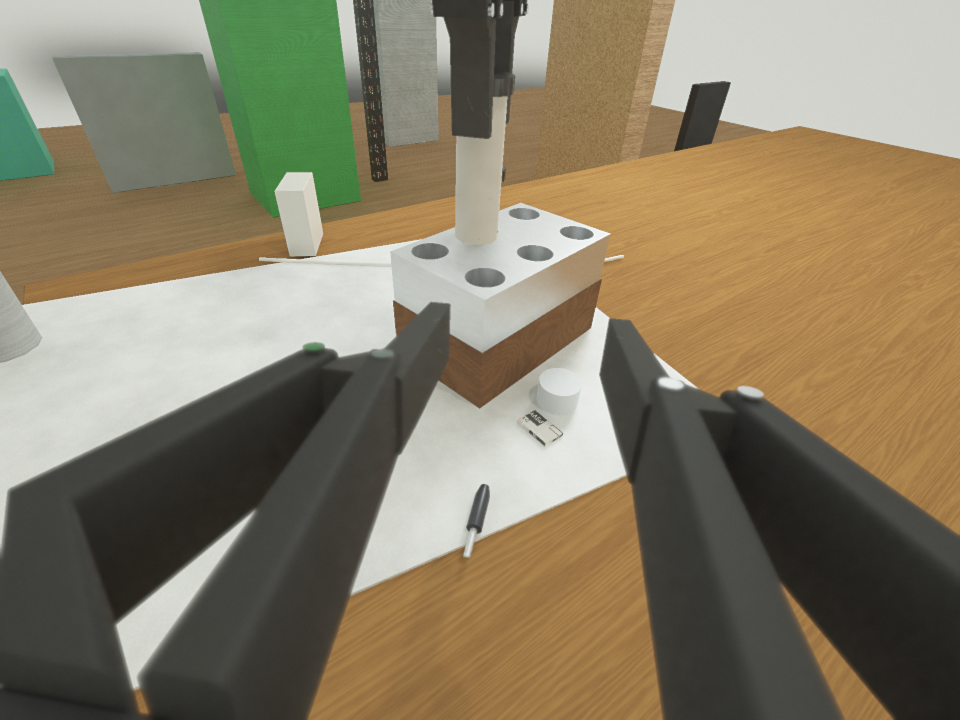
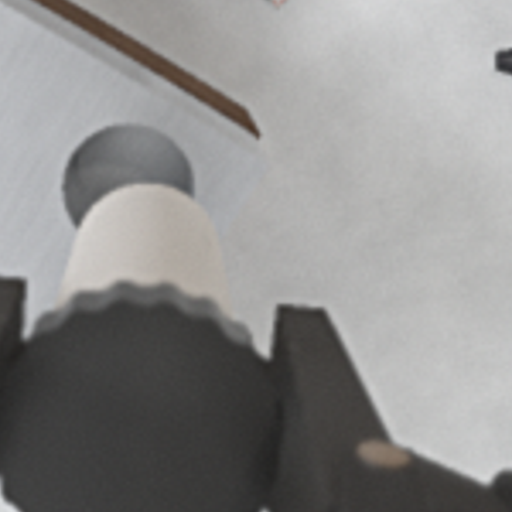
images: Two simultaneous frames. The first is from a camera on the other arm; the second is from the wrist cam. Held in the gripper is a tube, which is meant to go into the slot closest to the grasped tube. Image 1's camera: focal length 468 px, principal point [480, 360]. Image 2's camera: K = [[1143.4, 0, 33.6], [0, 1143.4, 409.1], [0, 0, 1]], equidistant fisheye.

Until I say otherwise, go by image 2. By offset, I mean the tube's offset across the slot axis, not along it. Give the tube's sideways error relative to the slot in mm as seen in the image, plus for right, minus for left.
+4.7 mm
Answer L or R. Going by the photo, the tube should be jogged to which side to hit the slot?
L
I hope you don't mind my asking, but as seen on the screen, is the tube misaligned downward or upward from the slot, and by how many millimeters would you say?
Downward, 6.0 mm
